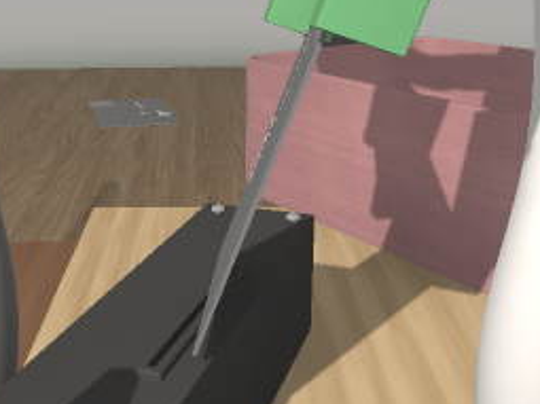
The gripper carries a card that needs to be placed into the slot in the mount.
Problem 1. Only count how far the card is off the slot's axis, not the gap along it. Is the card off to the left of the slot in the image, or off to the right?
It's off to the right.
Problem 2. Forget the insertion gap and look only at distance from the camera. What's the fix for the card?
Move it toward the camera.
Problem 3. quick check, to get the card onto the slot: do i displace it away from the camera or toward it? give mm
toward the camera, 2.3 mm
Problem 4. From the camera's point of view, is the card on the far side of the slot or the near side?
The far side
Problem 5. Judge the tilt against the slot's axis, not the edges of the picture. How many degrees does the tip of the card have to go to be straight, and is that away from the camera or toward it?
3.6°, toward the camera
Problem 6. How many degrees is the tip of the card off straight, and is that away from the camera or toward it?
3.6°, away from the camera
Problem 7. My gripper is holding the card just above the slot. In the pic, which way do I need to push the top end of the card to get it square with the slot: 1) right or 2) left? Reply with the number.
2
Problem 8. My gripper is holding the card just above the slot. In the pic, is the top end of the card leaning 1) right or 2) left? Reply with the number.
1
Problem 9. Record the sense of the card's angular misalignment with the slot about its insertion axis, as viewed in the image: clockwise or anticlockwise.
anticlockwise
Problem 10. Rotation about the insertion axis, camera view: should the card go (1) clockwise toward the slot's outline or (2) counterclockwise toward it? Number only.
1
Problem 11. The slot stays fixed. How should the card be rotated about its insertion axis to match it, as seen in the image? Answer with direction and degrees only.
clockwise 12.9 degrees
